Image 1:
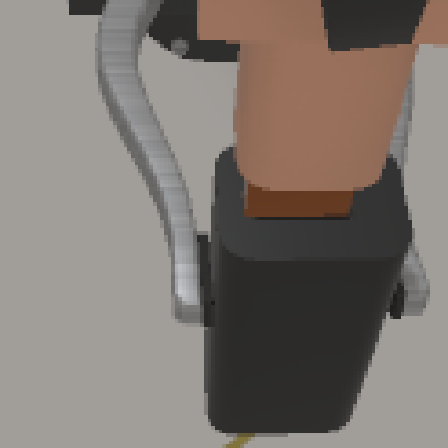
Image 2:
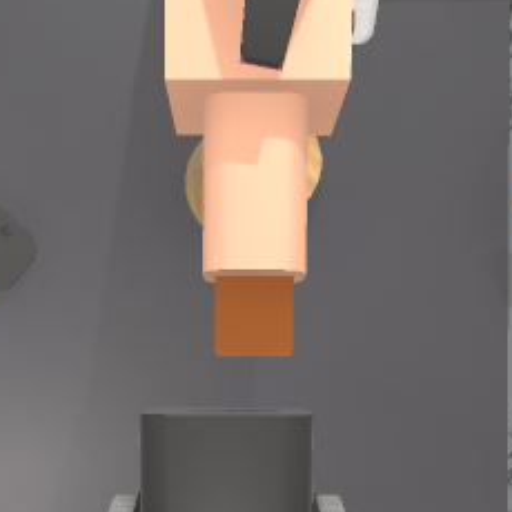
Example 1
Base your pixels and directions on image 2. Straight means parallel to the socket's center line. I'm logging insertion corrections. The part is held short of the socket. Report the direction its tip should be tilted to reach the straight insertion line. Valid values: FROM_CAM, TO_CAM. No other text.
FROM_CAM

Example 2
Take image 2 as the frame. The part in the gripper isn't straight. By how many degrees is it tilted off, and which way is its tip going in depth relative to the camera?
3°, tip toward the camera

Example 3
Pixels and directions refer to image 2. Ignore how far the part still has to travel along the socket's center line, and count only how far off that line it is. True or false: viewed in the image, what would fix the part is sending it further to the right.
False

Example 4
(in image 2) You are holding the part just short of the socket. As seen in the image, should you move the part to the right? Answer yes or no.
No

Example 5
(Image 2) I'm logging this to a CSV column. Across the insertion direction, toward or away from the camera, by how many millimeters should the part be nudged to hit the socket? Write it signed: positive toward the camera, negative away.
8.1

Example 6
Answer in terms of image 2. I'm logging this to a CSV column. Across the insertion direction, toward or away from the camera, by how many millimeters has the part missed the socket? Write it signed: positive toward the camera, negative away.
-8.1

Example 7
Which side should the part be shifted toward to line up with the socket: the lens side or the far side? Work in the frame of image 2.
the lens side
